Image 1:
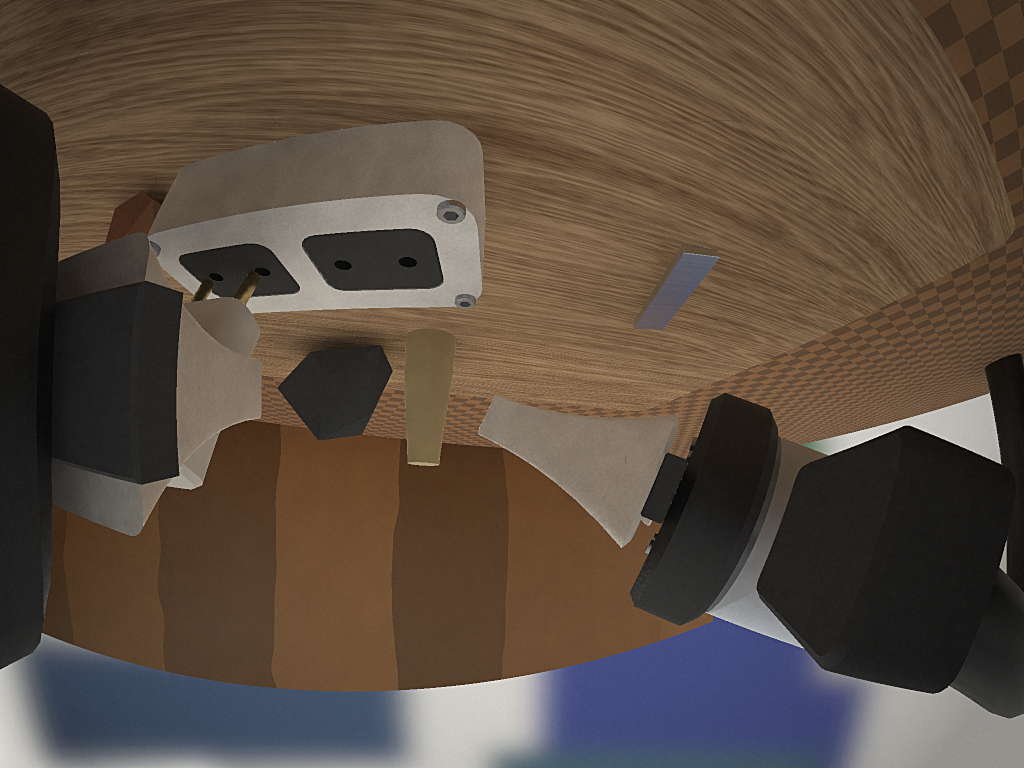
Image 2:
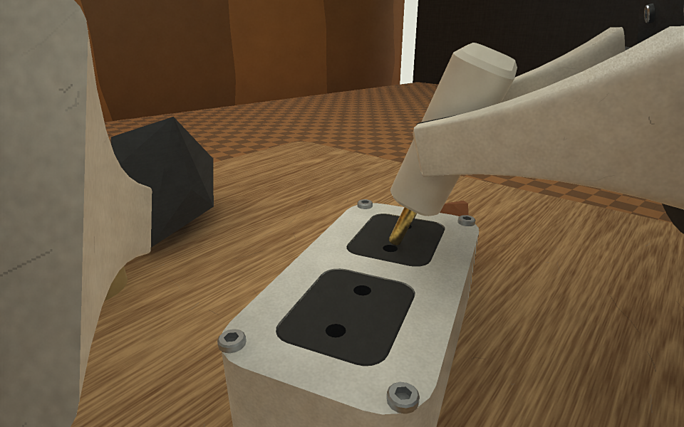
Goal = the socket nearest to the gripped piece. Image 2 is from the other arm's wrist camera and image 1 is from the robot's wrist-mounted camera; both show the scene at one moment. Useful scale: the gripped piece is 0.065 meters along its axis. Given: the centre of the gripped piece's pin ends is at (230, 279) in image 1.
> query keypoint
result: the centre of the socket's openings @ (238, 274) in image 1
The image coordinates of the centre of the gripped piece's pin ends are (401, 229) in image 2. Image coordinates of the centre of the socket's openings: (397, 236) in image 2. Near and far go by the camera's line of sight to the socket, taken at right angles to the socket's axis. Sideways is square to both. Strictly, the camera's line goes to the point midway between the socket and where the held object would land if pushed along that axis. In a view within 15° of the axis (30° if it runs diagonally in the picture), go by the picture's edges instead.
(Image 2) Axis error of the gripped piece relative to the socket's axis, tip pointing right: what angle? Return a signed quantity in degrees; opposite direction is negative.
-20

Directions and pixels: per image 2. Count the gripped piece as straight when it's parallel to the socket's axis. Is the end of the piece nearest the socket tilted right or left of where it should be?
left

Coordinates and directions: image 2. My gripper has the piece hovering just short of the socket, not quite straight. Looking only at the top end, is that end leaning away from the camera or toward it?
Toward the camera.

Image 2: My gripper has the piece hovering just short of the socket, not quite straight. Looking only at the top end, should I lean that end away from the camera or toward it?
Away from the camera.

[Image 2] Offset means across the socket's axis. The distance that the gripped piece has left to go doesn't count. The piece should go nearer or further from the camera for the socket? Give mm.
Nearer, 2 mm.

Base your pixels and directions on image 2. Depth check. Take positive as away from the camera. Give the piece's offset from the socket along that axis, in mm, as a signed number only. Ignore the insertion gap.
+2
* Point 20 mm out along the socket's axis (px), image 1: (221, 334)
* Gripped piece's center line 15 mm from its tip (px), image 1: (210, 313)
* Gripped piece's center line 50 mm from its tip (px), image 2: (465, 103)
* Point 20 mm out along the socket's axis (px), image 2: (401, 185)
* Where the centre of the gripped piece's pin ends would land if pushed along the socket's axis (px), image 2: (400, 234)
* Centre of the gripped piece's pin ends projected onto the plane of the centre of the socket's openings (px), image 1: (232, 274)

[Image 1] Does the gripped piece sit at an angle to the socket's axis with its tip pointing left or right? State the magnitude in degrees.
Right, 13°

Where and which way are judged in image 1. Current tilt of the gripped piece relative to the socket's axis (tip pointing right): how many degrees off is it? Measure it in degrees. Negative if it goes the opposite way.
13

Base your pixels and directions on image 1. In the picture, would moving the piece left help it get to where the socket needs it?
No
